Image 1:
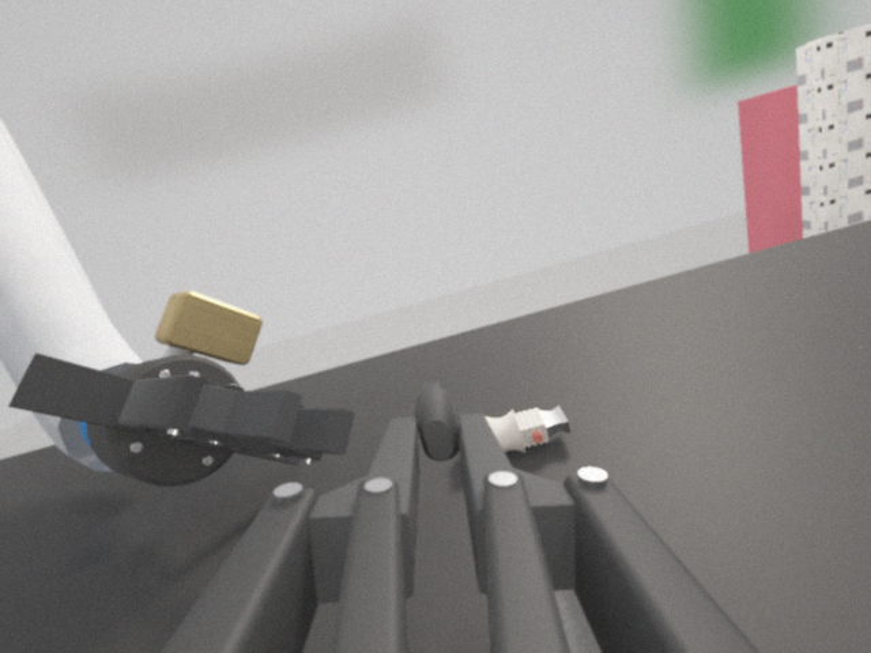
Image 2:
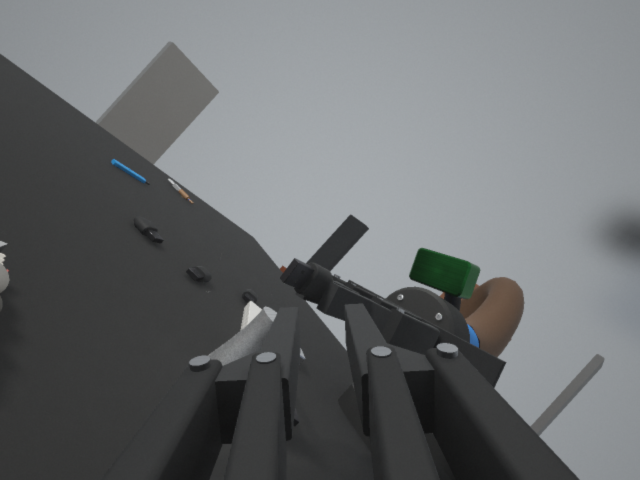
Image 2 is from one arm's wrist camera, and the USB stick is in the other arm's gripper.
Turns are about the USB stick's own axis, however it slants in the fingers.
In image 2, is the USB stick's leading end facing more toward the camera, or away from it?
toward
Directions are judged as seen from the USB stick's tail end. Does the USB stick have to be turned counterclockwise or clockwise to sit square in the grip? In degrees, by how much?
13° clockwise
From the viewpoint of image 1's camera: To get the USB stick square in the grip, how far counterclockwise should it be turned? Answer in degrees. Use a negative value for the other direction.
-13
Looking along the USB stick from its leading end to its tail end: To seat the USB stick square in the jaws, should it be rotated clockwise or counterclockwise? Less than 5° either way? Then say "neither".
counterclockwise
